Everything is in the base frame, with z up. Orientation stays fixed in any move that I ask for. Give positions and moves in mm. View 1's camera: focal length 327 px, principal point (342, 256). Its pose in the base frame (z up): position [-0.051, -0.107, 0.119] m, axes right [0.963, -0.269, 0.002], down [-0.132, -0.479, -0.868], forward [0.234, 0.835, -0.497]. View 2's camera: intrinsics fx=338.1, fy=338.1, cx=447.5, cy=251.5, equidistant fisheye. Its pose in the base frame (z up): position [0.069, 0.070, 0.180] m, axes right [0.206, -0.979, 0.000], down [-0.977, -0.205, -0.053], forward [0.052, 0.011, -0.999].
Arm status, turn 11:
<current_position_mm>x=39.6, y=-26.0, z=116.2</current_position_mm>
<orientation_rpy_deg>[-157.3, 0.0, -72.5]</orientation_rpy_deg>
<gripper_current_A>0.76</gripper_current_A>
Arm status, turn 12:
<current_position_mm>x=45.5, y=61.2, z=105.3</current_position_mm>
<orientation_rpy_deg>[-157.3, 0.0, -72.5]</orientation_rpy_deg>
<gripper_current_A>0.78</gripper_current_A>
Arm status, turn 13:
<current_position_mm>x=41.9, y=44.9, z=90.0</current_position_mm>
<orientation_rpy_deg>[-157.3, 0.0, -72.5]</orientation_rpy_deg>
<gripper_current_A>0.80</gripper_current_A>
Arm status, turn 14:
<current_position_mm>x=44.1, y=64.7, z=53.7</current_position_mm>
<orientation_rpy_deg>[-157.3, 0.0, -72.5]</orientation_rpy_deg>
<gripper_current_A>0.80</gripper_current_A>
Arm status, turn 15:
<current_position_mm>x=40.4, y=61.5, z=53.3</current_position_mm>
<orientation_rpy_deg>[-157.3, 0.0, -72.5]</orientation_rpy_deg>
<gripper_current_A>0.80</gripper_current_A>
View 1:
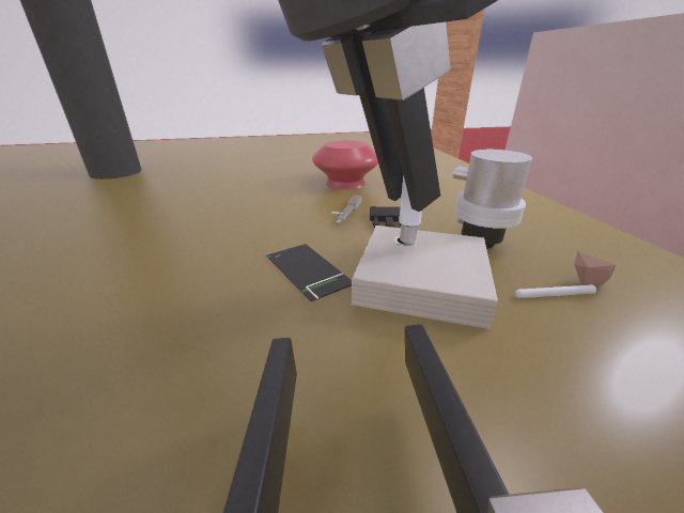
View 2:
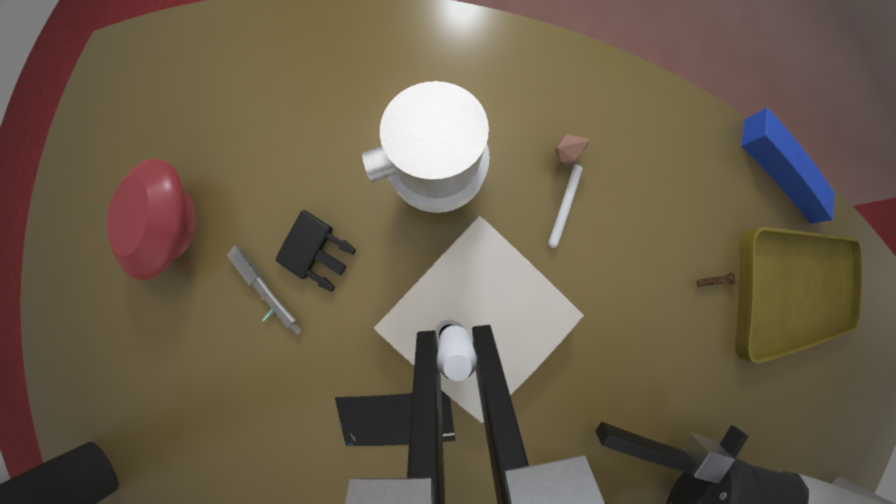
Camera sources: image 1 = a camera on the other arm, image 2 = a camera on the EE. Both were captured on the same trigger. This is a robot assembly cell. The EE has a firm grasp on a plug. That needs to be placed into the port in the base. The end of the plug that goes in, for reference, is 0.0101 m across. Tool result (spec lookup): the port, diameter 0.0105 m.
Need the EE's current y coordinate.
61.5

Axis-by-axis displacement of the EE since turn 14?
x=-3.7, y=-3.2, z=-0.4

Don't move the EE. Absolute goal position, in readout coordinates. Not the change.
x=40.4, y=61.5, z=53.3
